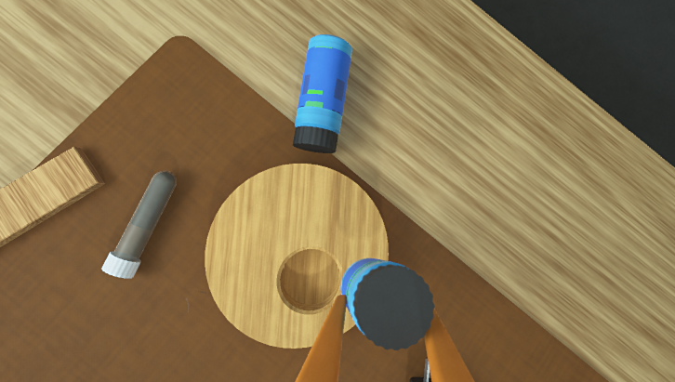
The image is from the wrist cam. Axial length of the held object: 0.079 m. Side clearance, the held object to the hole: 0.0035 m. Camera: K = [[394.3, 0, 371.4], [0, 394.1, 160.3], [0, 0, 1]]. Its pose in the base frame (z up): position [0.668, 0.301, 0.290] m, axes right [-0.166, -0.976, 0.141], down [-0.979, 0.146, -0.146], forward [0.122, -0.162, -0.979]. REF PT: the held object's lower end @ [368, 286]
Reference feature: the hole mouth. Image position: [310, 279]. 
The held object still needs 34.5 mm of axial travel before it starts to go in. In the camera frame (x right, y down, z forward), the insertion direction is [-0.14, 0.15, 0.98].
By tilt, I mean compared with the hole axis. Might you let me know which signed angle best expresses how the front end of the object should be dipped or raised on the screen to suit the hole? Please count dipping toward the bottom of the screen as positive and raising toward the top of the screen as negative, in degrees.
-4°

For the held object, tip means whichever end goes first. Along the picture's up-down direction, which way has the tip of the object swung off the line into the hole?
Downward

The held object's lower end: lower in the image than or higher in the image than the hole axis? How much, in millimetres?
0.7 mm higher

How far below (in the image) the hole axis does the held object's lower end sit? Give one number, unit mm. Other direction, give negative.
-0.7

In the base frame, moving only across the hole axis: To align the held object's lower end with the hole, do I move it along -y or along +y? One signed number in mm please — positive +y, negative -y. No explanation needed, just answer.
32.6

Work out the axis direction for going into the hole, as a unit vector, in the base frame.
[0.00, 0.00, -1.00]

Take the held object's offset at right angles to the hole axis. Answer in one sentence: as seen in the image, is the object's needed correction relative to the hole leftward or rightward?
Its needed correction is leftward.

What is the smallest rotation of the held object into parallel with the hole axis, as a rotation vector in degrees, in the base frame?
[0, -4, 0]
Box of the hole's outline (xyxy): [279, 249, 340, 311]
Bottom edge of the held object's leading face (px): [368, 312]
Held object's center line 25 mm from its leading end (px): [374, 291]
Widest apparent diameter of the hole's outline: 63 px
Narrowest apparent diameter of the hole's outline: 60 px
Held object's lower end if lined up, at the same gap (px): [309, 289]
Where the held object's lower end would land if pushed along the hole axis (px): [361, 277]
